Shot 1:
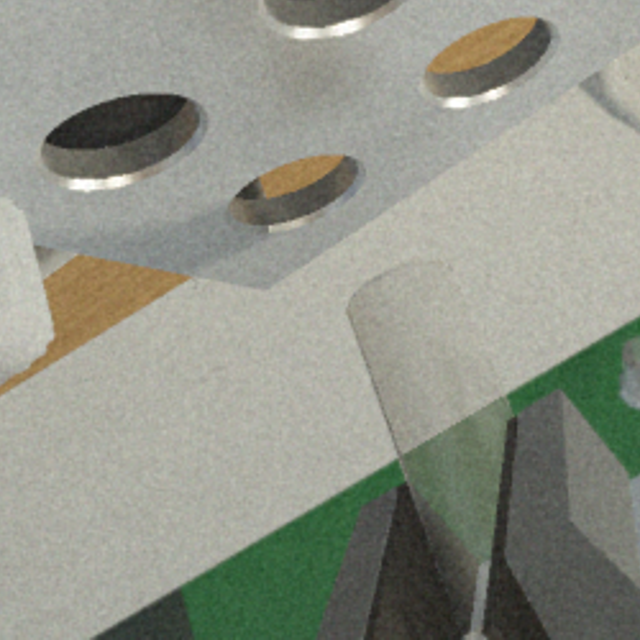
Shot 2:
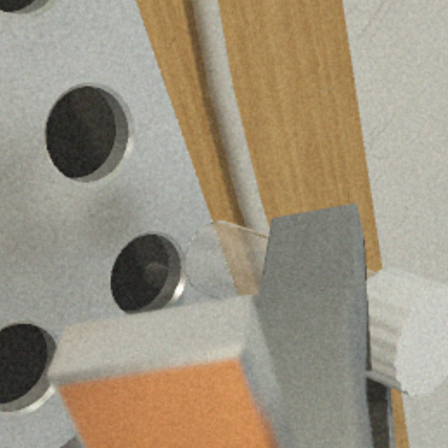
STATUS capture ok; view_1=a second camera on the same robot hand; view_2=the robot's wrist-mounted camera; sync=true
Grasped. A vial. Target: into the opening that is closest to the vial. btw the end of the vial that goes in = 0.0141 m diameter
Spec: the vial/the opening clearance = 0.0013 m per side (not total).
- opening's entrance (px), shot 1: (296, 195)
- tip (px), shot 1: (399, 285)
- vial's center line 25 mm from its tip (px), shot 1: (472, 479)
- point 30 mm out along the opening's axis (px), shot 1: (377, 415)
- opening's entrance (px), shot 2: (149, 277)
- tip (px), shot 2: (212, 257)
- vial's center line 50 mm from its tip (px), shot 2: (427, 339)
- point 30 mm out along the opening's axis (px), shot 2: (252, 320)
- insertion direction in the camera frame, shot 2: [-0.73, -0.30, 0.62]
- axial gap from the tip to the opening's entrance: 15.6 mm
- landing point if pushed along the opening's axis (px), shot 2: (160, 237)
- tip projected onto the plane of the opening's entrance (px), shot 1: (357, 179)
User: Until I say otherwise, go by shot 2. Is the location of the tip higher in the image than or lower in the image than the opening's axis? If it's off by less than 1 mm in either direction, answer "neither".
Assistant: higher
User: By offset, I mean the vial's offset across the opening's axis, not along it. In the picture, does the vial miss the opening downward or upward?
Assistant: It misses upward in the picture.
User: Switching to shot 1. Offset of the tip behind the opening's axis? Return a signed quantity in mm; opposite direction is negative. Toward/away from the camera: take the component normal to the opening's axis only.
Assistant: 2.0
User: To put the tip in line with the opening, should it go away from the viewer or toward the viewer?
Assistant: toward
